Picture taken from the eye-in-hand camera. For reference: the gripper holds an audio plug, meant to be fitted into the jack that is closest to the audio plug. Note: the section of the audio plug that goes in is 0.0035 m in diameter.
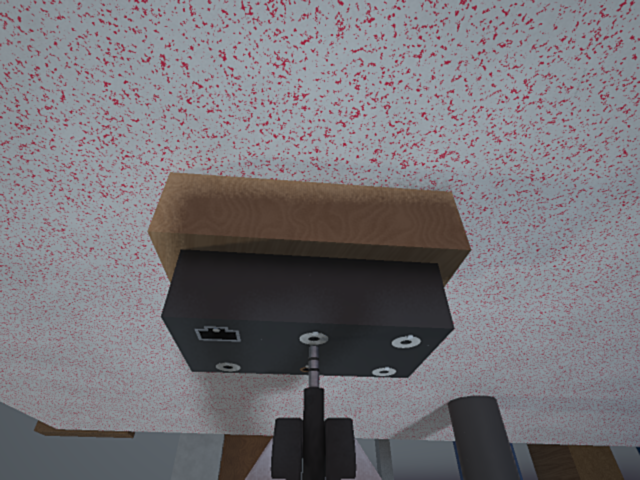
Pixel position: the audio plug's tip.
(313, 346)
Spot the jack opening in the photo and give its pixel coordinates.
(313, 338)
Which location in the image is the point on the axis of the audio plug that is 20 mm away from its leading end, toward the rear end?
(313, 409)
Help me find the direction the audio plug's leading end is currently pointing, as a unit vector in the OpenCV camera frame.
[0.00, -0.82, 0.57]
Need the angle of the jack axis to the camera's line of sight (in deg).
67
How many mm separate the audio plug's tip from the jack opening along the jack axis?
2.3 mm
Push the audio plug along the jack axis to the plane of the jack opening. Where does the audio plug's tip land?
(313, 339)
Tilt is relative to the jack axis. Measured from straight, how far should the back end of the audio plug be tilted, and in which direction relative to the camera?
3°, toward the camera
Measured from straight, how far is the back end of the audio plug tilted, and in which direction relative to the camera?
3°, away from the camera
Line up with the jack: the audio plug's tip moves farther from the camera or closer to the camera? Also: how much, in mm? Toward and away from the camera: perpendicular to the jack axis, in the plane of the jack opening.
0.8 mm closer
